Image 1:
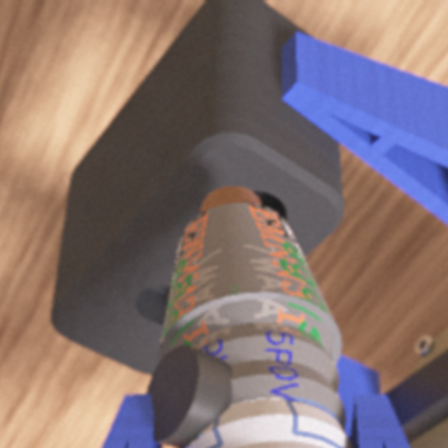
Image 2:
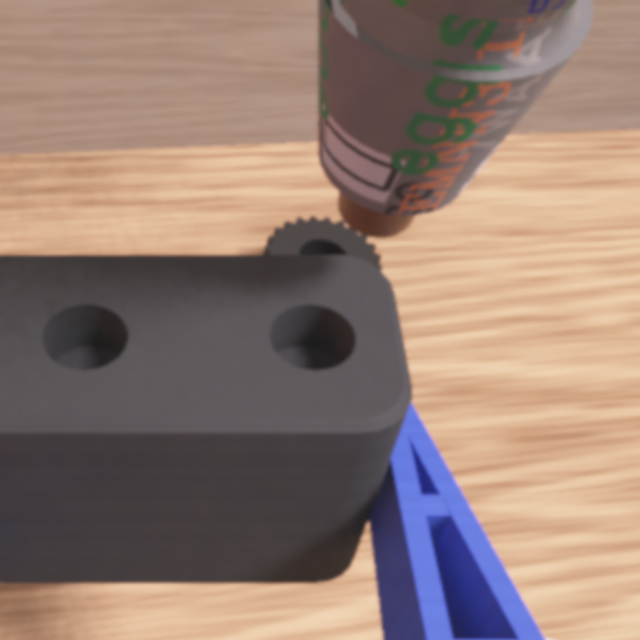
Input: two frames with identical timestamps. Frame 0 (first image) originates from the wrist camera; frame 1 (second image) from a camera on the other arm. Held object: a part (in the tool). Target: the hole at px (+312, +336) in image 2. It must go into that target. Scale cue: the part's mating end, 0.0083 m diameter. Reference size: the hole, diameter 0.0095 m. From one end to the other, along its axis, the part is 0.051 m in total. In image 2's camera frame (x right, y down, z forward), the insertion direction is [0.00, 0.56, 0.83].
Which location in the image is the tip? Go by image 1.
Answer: [230, 208]
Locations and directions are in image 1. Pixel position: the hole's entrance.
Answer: [255, 215]
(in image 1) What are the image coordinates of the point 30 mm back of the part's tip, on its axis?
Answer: [254, 382]
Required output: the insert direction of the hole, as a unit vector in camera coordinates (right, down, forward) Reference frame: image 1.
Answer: [0.00, -0.84, 0.54]
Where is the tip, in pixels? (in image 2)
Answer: [375, 209]
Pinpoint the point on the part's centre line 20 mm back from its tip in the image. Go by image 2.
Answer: [432, 47]
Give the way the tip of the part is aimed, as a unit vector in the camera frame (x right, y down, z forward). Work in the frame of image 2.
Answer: [-0.05, 0.48, 0.88]
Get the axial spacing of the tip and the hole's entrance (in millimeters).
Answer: 9.9 mm
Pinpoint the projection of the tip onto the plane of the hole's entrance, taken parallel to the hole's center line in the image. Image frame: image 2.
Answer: [358, 276]
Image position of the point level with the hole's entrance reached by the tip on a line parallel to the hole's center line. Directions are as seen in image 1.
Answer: [231, 159]
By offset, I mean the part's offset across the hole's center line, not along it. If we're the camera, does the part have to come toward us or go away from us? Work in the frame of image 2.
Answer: toward us
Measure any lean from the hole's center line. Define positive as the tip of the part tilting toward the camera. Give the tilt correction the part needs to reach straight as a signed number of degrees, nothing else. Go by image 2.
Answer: 4
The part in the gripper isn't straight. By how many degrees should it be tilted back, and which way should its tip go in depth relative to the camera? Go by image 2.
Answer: 4°, tip toward the camera
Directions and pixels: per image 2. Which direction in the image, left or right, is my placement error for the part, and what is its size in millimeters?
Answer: Right, 3.5 mm
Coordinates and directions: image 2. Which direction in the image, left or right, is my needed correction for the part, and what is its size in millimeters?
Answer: Left, 3.5 mm
